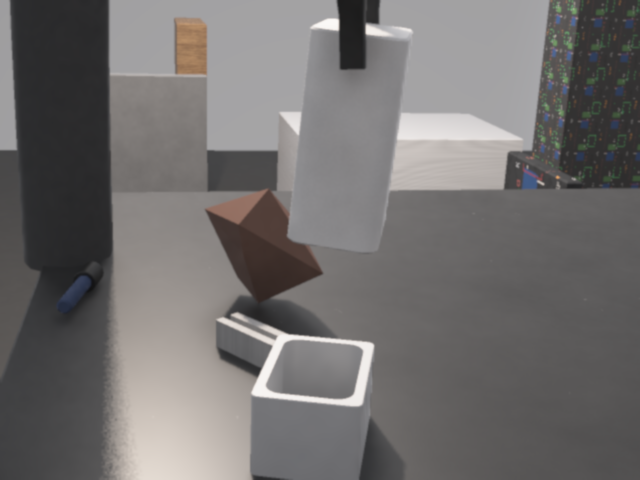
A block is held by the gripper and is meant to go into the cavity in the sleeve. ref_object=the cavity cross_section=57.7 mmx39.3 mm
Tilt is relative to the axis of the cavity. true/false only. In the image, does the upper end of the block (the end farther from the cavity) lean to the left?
false
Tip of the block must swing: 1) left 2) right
2
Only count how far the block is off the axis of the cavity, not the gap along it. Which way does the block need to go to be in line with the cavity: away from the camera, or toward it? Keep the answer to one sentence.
It needs to go toward the camera.
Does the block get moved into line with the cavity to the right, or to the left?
left
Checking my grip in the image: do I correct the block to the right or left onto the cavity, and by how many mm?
Left, 6.9 mm
